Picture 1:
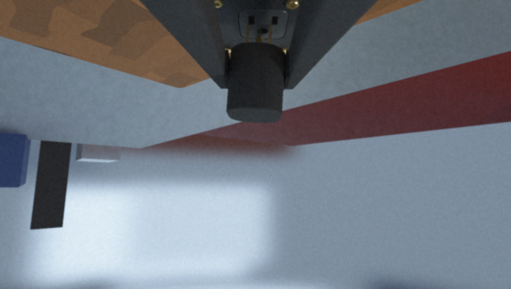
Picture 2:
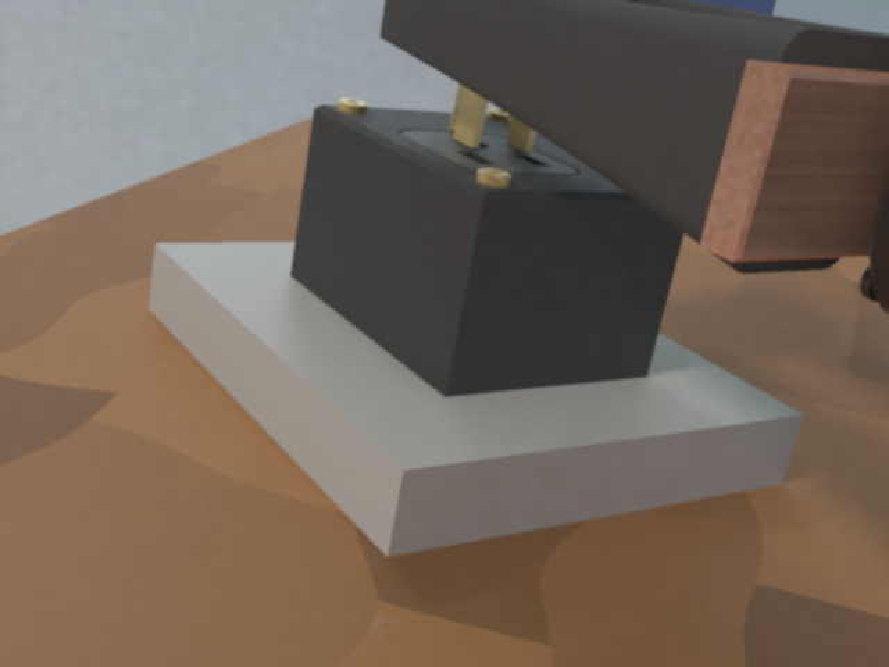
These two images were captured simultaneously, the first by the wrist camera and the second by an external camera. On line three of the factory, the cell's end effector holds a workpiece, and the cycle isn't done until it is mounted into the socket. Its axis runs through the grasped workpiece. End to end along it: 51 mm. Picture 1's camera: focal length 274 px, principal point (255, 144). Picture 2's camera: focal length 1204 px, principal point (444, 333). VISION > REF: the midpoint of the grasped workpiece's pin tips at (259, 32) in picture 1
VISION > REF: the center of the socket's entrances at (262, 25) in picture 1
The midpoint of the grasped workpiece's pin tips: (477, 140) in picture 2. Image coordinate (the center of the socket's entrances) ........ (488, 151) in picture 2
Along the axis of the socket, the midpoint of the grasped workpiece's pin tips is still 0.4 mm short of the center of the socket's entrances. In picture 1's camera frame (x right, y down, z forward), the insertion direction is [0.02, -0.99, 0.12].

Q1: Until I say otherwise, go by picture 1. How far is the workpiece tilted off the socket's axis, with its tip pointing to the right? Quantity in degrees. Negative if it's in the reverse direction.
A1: 2

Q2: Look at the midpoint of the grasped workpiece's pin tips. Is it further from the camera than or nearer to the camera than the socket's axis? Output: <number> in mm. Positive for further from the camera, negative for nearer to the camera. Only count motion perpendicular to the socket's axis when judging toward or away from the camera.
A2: 6.6

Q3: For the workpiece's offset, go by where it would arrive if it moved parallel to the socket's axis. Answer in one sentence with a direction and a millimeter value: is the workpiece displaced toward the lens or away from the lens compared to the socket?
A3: It is displaced 6.6 mm away from the lens.

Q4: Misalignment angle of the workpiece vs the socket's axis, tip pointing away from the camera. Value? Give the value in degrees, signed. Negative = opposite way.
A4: -1

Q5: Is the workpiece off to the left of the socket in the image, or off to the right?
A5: It's off to the left.

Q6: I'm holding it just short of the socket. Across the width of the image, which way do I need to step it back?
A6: To the right.
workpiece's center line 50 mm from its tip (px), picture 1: (254, 115)
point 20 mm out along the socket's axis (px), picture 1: (262, 59)
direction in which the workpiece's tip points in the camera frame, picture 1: [0.06, -0.99, 0.11]
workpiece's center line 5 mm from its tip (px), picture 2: (482, 115)
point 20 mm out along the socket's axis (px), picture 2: (509, 44)
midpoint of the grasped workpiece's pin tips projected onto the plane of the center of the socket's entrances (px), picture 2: (476, 142)
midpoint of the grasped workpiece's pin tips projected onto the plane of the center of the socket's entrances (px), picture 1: (259, 31)
